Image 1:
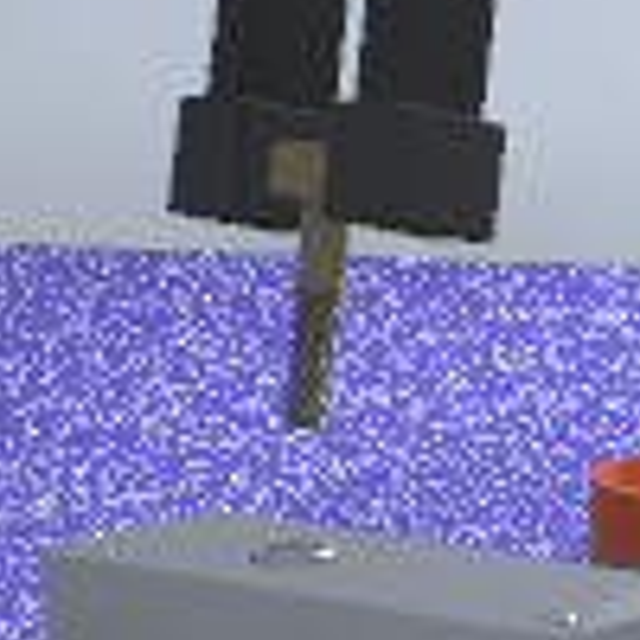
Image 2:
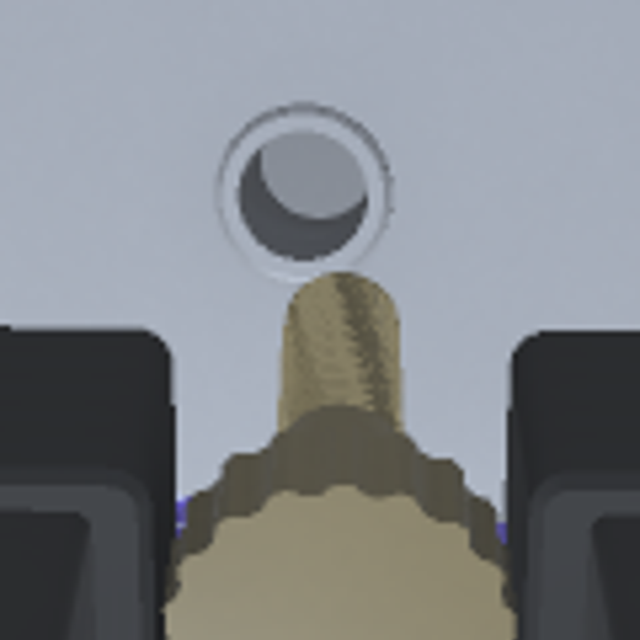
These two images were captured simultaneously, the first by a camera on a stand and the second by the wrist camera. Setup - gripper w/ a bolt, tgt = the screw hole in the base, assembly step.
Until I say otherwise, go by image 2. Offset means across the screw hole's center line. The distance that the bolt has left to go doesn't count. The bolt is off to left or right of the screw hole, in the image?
Right
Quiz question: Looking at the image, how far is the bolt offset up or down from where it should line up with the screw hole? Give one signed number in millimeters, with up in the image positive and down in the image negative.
-5 mm
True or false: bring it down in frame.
False
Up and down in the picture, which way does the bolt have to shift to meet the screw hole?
Up
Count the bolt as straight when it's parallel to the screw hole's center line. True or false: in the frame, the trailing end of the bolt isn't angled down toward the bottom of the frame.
False
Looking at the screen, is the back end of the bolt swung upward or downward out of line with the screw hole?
downward
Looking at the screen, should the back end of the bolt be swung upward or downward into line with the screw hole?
upward
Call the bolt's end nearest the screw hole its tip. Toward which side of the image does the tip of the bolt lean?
Left
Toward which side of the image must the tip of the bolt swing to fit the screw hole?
Right
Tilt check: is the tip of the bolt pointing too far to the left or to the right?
left
